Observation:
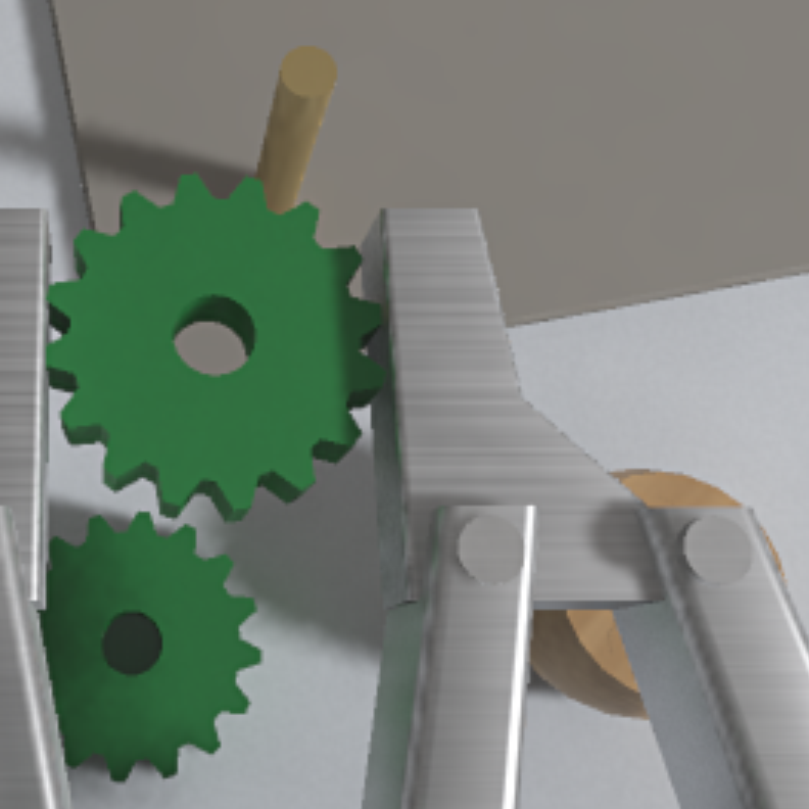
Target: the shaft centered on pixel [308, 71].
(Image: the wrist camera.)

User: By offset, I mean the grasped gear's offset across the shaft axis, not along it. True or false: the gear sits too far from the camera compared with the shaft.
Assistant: False
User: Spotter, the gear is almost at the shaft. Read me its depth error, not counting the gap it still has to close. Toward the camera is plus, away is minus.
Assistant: +29.4 mm
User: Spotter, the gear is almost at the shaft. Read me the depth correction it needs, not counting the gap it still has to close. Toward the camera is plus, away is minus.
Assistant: -29.4 mm
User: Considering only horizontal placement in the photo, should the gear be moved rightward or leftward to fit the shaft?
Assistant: It should be moved rightward.
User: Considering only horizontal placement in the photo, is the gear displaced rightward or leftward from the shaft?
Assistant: It's displaced leftward.
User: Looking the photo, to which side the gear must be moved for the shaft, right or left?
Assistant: Right
